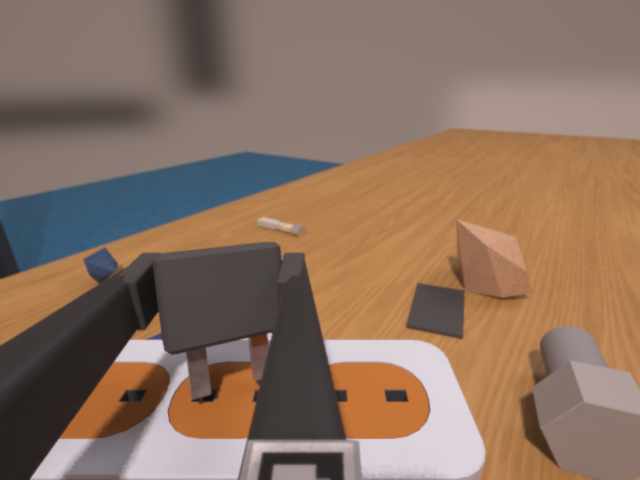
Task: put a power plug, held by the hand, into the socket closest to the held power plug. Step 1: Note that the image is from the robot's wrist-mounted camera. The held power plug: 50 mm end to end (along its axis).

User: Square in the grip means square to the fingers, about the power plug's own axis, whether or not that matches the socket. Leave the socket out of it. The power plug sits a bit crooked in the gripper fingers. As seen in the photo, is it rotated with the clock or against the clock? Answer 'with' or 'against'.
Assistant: against
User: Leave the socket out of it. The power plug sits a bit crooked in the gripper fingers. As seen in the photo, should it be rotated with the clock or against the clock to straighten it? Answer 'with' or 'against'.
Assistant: with
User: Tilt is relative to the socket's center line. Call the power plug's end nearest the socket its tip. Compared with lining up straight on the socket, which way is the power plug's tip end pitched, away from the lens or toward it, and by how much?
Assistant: Toward the lens, 21°
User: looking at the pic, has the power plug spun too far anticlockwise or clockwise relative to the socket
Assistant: anticlockwise
